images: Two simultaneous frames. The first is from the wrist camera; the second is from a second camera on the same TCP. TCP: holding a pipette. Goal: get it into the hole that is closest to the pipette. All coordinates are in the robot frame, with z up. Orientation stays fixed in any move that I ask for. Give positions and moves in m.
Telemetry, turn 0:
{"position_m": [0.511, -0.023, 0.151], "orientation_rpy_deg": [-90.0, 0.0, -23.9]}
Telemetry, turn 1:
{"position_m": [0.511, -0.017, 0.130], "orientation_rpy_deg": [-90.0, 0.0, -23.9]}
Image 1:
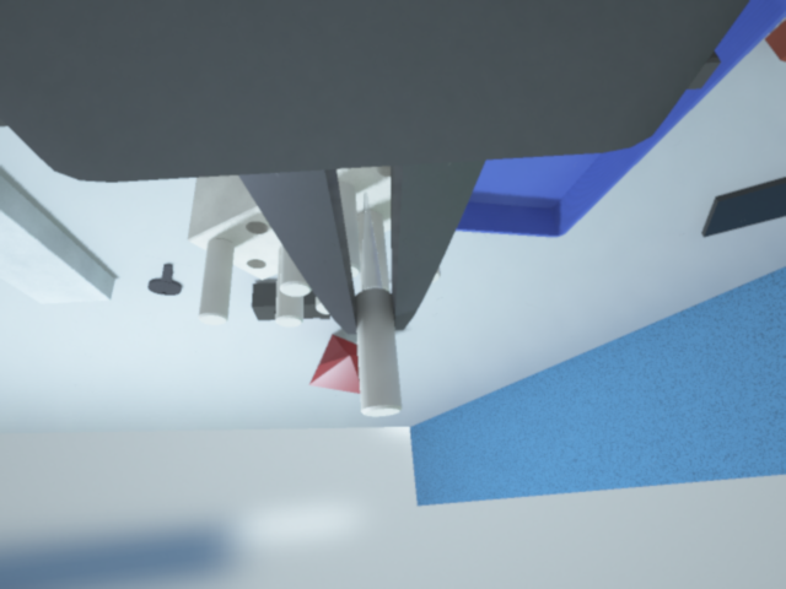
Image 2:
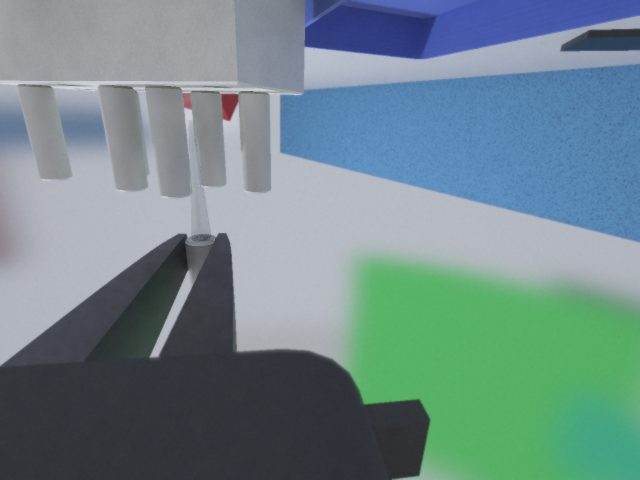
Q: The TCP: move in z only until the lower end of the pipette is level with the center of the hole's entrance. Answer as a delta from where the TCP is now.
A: [0.000, 0.000, -0.012]
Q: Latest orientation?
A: [-90.0, 0.0, -23.9]
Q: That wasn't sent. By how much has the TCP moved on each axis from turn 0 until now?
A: [0.000, 0.006, -0.021]
